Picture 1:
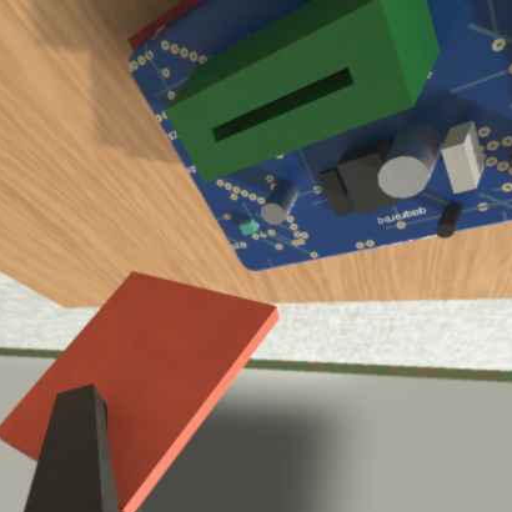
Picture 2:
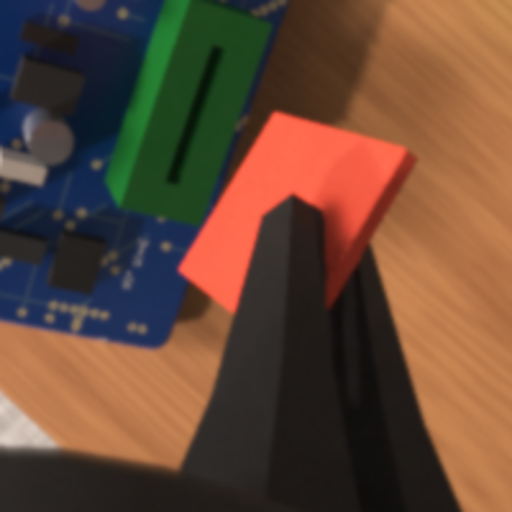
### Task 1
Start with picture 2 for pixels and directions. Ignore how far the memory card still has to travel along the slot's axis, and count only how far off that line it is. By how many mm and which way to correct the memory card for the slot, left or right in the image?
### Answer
4.9 mm right

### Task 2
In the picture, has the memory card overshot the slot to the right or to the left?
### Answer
It has overshot to the left.

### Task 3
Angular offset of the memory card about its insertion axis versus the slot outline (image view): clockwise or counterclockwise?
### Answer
clockwise

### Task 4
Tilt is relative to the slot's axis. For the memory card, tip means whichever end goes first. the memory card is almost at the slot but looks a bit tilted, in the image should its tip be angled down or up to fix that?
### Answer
its tip should be angled up.

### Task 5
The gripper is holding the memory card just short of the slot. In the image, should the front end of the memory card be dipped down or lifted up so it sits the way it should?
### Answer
up

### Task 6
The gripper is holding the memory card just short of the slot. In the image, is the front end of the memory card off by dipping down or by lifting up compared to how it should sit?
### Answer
down

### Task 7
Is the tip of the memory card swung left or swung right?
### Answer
It's swung left.

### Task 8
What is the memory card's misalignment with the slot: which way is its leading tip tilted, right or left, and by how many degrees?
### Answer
Left, 5.4 degrees
